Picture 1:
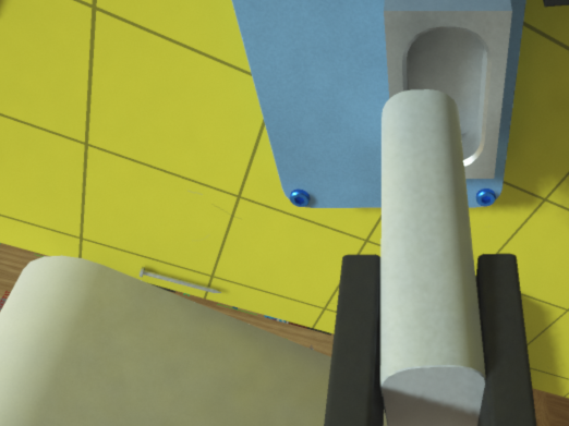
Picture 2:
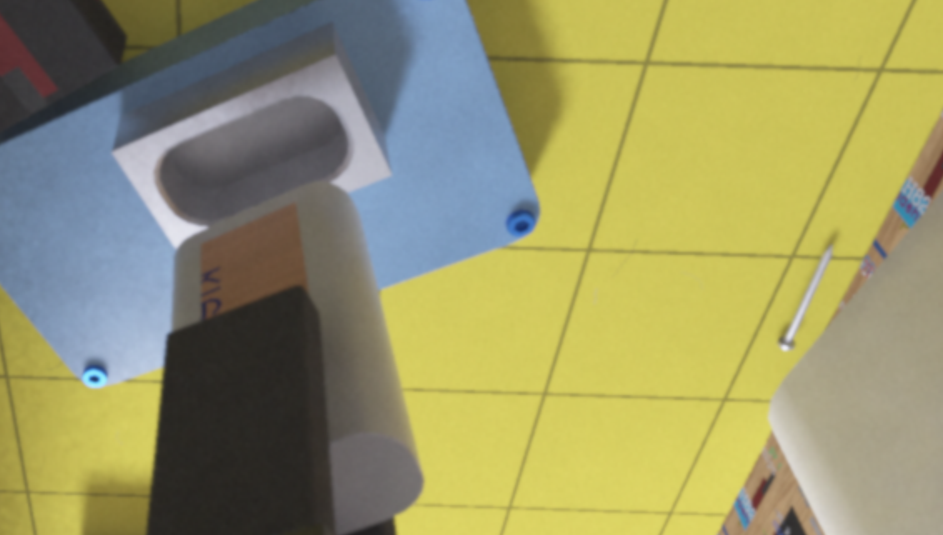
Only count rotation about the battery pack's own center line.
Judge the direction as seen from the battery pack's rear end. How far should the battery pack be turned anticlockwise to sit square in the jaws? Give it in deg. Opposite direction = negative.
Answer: 0.1
